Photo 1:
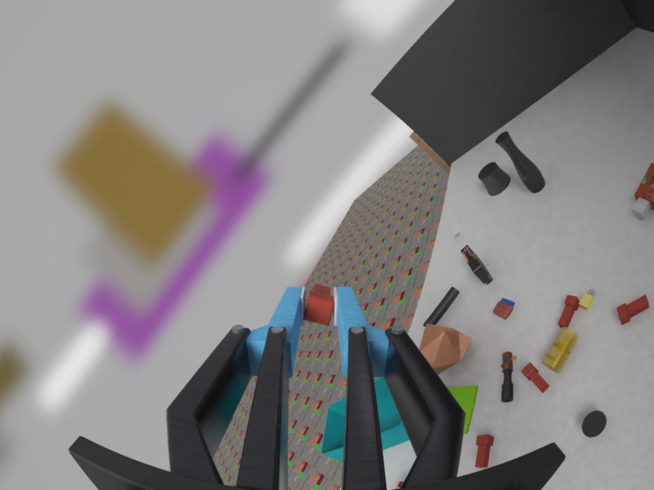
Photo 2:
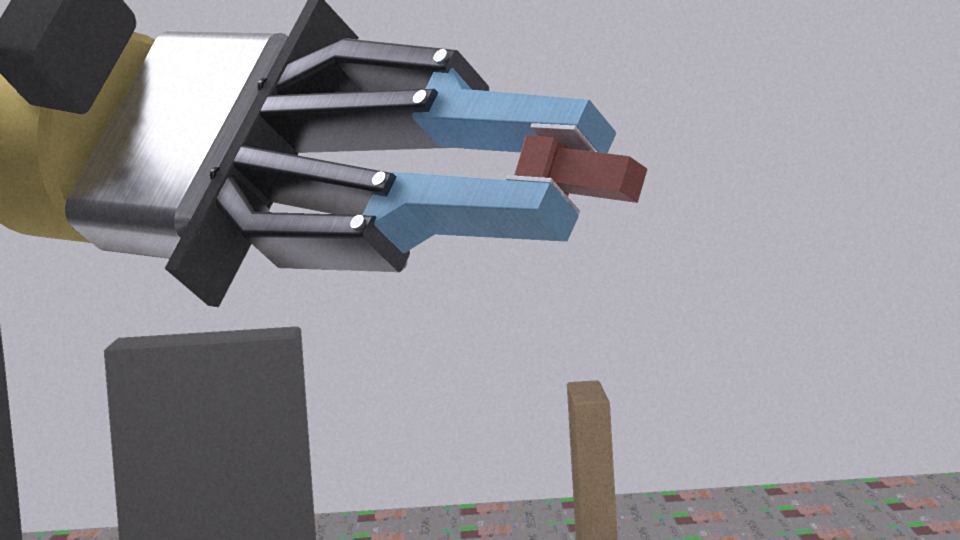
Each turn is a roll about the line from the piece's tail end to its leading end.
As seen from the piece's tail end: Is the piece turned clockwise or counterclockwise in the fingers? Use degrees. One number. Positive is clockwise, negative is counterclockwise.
14.1
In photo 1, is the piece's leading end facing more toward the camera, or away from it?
Away
